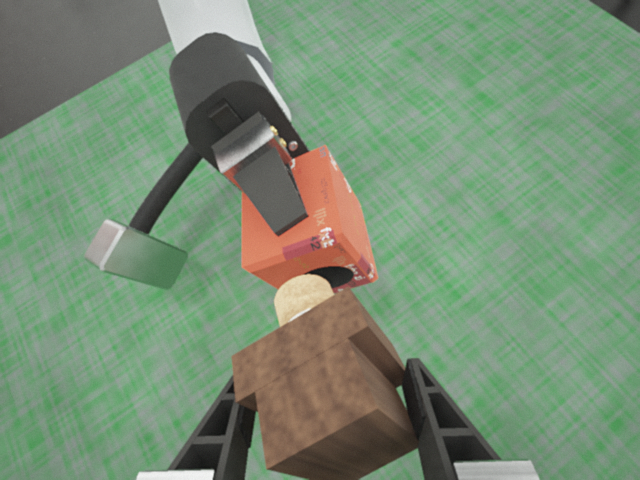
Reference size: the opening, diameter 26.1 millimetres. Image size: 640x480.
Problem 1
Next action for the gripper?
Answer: Swing the grasped piece's tail end 11° left and 19° farther from the camera, pivoting on its leading end. Shift the grasped piece 11 mm right and 18 mm farther from the camera. Then slide it straight in.
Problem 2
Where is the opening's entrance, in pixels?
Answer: (326, 278)
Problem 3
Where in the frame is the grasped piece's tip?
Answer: (302, 294)
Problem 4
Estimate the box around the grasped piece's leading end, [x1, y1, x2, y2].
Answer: [275, 274, 328, 313]
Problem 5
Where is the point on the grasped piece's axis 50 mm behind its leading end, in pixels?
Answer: (346, 424)
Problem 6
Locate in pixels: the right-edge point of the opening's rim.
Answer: (353, 275)
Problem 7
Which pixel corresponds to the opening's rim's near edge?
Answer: (325, 266)
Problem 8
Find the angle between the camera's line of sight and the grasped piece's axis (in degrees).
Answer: 49°
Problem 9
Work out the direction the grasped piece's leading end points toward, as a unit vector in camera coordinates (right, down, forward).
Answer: [-0.29, -0.60, 0.75]
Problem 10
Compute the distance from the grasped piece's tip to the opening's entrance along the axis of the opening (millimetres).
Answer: 14 mm
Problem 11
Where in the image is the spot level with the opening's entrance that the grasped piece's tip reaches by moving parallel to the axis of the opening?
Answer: (299, 264)
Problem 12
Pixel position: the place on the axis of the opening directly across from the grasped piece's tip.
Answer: (330, 306)
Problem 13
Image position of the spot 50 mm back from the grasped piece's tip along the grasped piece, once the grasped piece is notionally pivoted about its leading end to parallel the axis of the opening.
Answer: (318, 443)
